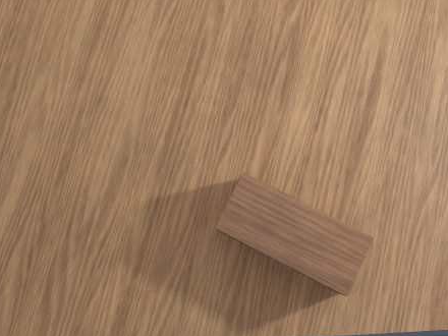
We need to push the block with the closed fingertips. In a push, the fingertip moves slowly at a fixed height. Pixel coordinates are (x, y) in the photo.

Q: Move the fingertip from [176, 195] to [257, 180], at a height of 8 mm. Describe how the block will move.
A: It slides, and turns clockwise by about 20° (seen from above).
